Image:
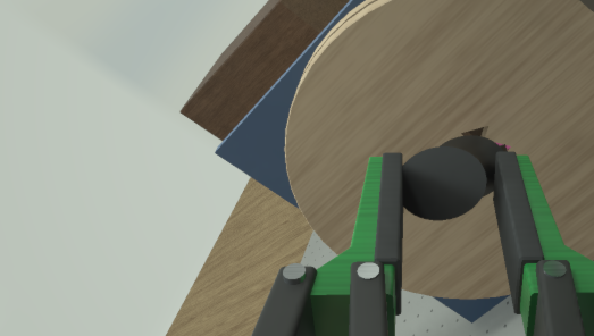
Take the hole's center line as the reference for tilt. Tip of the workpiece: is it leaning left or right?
Right.
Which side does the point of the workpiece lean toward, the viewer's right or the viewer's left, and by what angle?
The viewer's right, 17°
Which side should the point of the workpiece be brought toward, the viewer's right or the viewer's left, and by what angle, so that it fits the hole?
The viewer's left, 17°
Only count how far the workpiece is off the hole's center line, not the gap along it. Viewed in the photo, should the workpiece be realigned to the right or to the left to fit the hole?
Left
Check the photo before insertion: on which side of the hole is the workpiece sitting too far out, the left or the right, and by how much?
The right, 5.8 mm
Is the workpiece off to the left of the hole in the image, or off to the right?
It's off to the right.
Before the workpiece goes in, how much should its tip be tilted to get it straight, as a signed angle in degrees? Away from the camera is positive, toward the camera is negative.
-29°
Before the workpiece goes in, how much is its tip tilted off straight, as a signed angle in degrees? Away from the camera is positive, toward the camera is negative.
+29°
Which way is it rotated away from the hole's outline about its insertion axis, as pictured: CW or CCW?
CW
